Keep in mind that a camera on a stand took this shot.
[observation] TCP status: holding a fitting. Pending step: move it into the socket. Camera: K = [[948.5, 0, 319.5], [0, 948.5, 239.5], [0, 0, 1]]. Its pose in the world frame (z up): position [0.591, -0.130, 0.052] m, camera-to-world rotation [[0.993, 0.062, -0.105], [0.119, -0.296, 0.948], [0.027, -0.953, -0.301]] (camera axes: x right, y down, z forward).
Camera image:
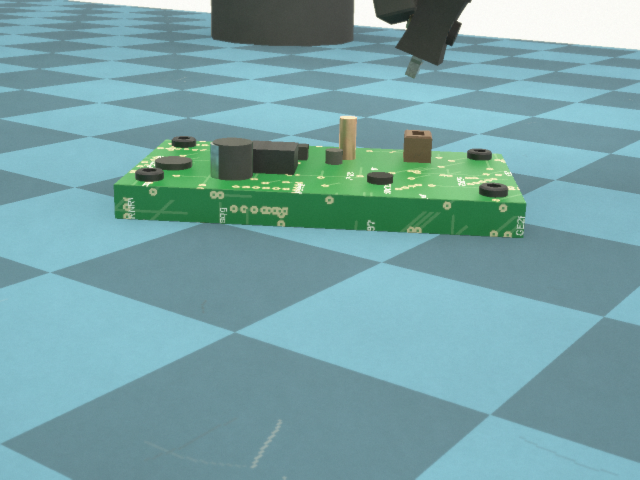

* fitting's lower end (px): (410, 75)
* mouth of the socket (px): (418, 133)
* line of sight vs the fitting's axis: 83°
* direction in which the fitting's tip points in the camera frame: [-0.37, 0.88, 0.31]
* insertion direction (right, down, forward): [-0.03, 0.95, 0.30]
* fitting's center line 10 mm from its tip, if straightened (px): (413, 27)
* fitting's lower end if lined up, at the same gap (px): (421, 75)
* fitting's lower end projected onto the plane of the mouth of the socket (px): (407, 133)

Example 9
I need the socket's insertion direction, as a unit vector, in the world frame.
[0.00, 0.00, -1.00]

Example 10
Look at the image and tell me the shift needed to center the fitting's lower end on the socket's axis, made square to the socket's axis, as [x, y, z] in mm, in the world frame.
[2.3, 1.3, 0.0]

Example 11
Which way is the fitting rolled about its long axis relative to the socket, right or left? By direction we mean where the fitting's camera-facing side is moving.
left

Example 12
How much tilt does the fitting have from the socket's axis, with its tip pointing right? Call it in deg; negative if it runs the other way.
-20

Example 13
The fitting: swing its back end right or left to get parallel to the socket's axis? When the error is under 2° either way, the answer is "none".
left

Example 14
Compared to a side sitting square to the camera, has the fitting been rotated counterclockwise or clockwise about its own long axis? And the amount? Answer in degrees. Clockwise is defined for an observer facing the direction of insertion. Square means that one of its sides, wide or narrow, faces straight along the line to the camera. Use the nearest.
5° clockwise

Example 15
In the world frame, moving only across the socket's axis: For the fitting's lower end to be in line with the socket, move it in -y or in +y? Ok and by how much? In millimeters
1.3 mm +y

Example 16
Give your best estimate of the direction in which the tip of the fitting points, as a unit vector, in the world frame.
[-0.34, -0.01, -0.94]
